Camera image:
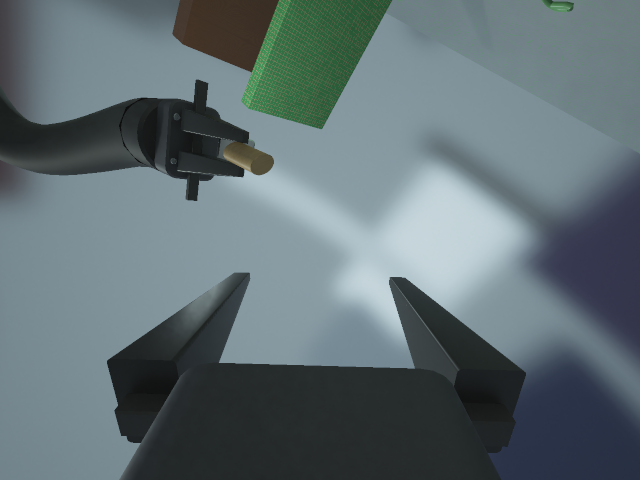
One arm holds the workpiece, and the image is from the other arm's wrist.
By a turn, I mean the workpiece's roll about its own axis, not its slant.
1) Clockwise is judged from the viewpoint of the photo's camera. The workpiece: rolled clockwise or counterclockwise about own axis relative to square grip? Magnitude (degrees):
26 deg counterclockwise

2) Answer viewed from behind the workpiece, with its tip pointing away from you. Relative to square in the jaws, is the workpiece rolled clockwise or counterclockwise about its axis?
Clockwise
